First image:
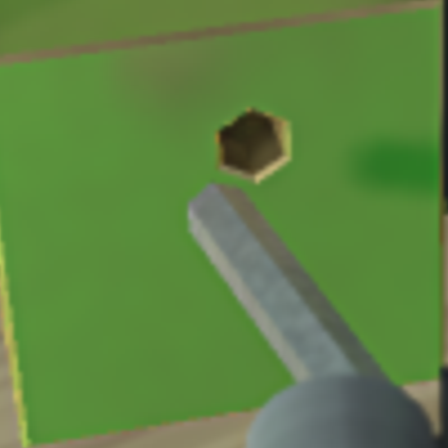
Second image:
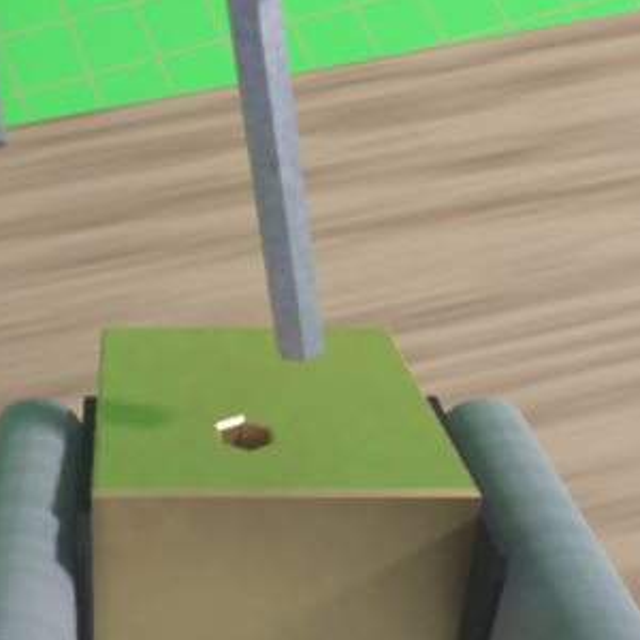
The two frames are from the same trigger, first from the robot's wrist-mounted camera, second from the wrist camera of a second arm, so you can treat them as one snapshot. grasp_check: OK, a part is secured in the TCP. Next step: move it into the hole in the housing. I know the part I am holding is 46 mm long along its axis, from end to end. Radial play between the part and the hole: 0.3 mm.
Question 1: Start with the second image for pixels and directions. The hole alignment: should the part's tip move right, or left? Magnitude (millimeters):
Left, 3.9 mm
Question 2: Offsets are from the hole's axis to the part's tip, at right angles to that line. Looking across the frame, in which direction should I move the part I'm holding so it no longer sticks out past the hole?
To the left.
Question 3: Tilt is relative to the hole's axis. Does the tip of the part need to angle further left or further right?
Further left
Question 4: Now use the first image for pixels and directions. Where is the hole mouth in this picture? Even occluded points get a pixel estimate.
(253, 145)
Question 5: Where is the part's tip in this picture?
(214, 208)
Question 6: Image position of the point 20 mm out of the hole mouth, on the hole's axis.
(324, 319)
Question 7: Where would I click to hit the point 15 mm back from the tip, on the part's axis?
(315, 343)
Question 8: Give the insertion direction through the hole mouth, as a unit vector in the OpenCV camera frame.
[-0.22, -0.49, 0.85]
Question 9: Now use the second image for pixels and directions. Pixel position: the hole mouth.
(246, 433)
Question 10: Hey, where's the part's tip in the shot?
(300, 352)
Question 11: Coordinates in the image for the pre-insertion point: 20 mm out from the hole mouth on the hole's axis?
(259, 202)
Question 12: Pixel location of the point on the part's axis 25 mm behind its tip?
(256, 32)
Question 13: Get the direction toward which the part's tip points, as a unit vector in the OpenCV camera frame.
[0.19, 0.91, 0.37]
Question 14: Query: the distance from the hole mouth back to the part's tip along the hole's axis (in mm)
7.8 mm
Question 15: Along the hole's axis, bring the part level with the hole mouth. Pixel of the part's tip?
(294, 437)
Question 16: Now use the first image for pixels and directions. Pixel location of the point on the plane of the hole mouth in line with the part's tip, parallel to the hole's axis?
(192, 145)
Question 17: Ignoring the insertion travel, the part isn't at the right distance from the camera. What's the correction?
Move it farther from the camera.
